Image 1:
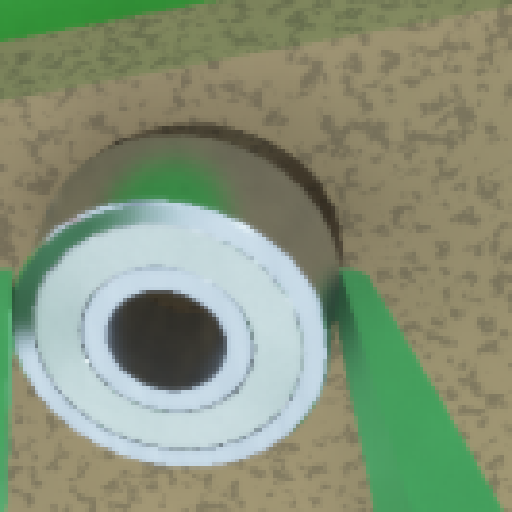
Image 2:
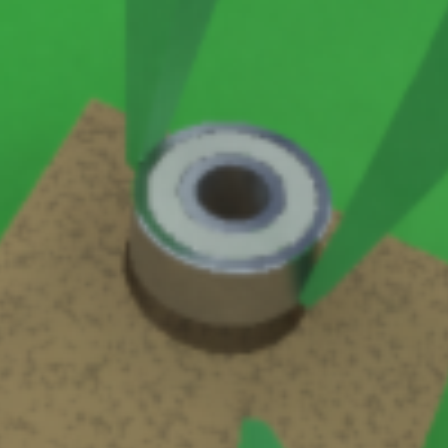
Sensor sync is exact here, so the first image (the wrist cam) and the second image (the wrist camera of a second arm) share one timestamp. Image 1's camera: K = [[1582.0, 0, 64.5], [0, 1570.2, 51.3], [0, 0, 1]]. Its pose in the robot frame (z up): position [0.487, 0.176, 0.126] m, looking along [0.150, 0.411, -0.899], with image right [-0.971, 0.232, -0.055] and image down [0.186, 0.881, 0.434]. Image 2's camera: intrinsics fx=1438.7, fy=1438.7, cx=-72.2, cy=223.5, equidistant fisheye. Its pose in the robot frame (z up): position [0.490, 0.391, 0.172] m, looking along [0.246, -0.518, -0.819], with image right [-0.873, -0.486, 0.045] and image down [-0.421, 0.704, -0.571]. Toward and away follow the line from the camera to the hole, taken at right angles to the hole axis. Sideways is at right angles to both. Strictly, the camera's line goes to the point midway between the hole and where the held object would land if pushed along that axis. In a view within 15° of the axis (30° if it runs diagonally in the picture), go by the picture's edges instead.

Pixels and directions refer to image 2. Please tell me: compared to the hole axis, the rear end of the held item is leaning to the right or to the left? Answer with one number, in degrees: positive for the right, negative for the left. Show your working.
Leading end at (225, 248)
10 mm back along its center line: (231, 203)
If it were straight, that would be at (240, 209)
The difference has a component of 10.5 px to the left
At about 6.83 px/mm, that's 10.5 / 6.83 = 1.5 mm
Its rear end leans asin(1.5 / 10) = 9° that way, so its leading end points to the right
Answer: -9

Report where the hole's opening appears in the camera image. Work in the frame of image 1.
(192, 253)

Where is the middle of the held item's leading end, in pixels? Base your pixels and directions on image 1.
(186, 266)

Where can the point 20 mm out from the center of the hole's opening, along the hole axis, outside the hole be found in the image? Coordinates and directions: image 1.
(196, 376)

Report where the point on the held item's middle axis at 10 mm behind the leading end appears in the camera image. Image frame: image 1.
(170, 325)

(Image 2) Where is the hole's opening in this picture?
(219, 270)

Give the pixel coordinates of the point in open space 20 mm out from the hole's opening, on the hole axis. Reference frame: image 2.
(248, 193)

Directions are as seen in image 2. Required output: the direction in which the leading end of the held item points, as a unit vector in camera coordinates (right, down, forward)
[0.08, 0.65, 0.75]

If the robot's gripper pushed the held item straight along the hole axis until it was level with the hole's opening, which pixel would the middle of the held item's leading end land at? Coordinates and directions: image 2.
(220, 263)

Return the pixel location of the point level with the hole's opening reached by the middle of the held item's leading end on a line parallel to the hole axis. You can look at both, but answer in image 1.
(186, 243)

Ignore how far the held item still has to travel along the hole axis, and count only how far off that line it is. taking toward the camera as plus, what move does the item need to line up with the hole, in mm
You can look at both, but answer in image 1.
-1.3 mm

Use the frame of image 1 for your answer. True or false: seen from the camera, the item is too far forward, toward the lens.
True
